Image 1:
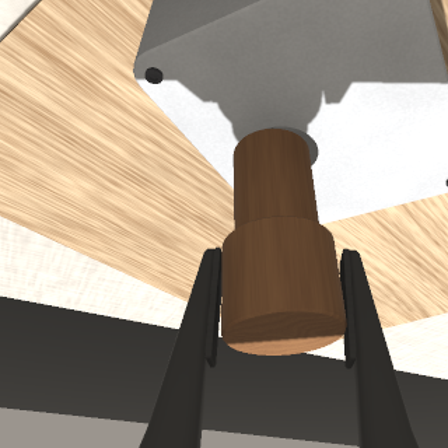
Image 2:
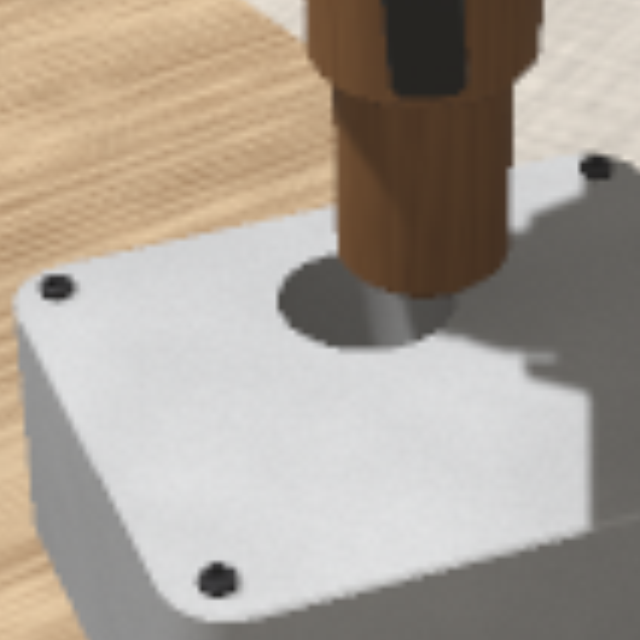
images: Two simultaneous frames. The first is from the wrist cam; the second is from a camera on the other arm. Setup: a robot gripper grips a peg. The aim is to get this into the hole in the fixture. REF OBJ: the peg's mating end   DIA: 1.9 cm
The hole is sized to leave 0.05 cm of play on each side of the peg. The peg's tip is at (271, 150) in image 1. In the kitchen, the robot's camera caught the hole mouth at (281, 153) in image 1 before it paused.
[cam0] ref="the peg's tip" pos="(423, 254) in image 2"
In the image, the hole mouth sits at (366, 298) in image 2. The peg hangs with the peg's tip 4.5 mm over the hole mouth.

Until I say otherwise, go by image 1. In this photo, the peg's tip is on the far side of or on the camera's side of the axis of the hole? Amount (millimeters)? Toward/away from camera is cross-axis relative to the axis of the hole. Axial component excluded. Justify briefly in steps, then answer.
Image 1: tip at (271, 150), hole at (281, 153)
Image 2: tip at (423, 254), hole at (366, 298)
Let g be the gap along the axis, d the offset away from image 1's camera, and s the offset to the right in image 1
s ≈ -2.7 mm
In image 1 it looks -0.7 mm out along the axis: 0.74 g + 0.67 d + 0.01 s = -0.7
In image 2 it looks 6.3 mm across the axis (right is positive): -1.0 d - 0.08 s = 6.3
Solving: g = 4.6 mm, d = -6.1 mm
Answer: 6.1 mm to the camera's side

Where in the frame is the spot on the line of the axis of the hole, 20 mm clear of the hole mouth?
(280, 214)

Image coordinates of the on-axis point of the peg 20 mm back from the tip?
(276, 215)

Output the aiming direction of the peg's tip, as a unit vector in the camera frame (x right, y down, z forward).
[-0.07, -0.81, 0.58]

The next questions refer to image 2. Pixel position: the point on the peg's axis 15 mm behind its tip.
(423, 145)

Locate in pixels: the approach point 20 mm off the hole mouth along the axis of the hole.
(366, 146)

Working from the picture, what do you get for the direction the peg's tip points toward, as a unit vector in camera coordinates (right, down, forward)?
[0.05, 0.79, 0.61]

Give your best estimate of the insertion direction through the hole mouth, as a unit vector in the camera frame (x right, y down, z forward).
[0.03, 0.84, 0.55]

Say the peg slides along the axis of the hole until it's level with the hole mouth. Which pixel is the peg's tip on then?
(422, 288)

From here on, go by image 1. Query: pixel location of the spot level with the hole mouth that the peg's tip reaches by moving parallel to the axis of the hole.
(271, 137)

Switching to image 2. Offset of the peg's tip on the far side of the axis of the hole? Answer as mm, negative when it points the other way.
2.2

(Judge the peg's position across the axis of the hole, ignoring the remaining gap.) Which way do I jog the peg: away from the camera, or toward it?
toward

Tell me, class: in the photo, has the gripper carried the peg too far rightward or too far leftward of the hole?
It has carried it too far rightward.

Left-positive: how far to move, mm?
6.3 mm
